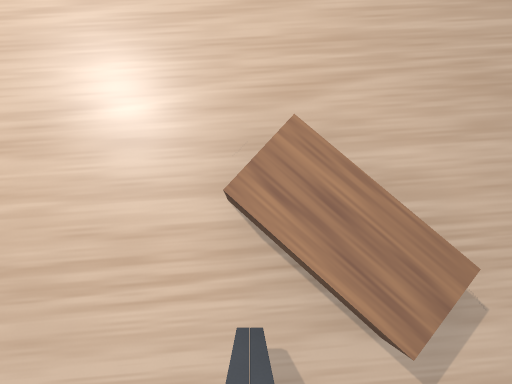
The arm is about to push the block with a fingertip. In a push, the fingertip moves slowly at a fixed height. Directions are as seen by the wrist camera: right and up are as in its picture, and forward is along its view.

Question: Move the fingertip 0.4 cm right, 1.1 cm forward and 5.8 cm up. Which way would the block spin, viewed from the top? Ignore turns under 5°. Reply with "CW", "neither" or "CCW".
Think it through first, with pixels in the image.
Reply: The push goes from (249, 340) to (259, 194).
In the image, it goes mostly up.
The center of mass is at (339, 230).
The push's line passes left of the center of mass.
Pushing up, left of the center of mass, turns it clockwise.
Answer: CW
